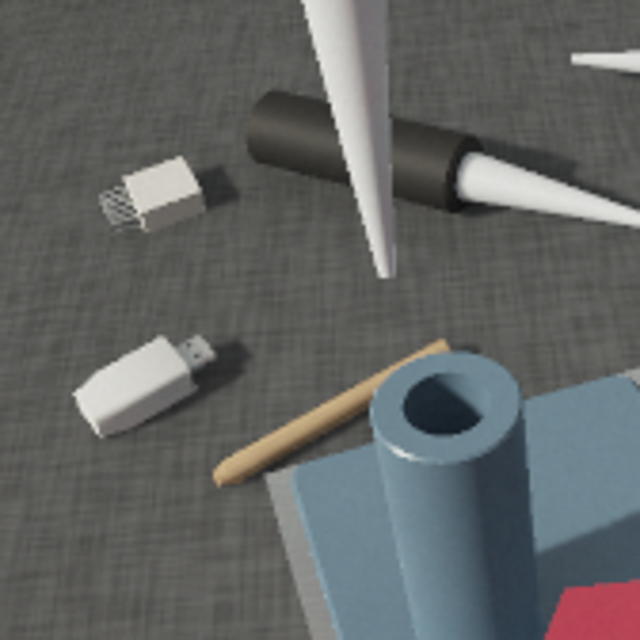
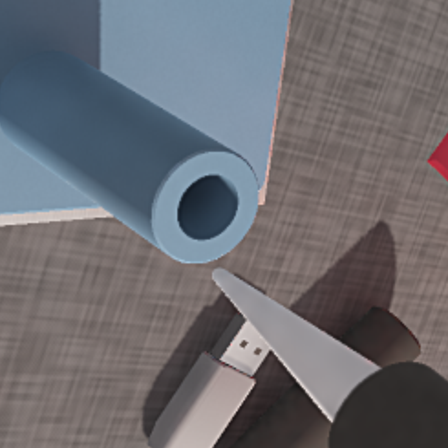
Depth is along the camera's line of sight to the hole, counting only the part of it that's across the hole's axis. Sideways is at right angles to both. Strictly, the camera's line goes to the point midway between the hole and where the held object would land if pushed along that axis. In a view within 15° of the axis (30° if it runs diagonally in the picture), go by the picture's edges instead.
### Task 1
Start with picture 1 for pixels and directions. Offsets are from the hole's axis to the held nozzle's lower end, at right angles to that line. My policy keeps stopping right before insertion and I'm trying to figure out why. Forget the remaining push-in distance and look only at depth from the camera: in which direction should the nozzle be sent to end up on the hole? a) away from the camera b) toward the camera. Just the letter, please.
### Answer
b
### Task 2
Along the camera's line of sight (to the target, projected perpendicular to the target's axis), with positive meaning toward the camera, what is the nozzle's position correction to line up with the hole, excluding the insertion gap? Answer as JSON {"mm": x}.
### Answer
{"mm": 8}
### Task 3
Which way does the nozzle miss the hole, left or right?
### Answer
left
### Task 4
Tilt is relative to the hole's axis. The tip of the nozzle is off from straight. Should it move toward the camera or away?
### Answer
away
